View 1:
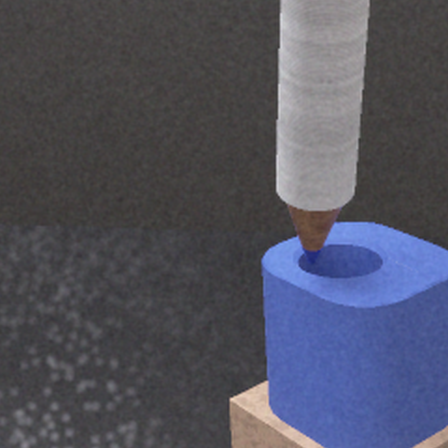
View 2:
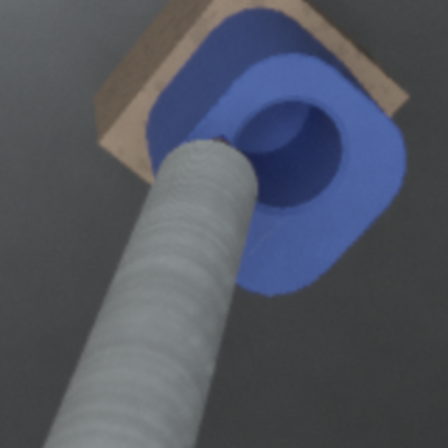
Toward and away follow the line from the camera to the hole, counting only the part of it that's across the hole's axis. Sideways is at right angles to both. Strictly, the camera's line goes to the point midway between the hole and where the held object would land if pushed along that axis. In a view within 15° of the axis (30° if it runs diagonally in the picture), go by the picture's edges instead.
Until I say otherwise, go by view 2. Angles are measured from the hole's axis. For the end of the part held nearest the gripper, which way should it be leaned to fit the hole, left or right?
right
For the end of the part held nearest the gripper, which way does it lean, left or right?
left
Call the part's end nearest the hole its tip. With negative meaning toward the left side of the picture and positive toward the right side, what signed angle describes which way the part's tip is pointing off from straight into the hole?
+15°
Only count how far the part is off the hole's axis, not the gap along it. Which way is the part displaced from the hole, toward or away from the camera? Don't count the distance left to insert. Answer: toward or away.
toward
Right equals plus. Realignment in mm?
9.1 mm
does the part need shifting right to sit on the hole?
yes
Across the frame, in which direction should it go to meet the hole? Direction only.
right
